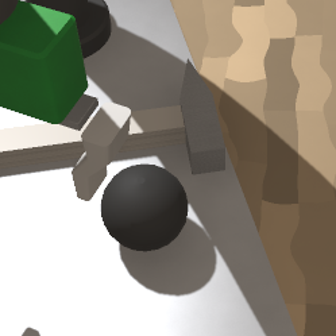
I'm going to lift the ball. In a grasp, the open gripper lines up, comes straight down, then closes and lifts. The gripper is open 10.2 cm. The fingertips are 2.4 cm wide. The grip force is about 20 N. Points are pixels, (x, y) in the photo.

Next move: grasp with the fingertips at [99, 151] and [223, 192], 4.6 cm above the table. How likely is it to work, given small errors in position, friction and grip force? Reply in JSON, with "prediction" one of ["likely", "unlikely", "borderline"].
{"prediction": "unlikely"}
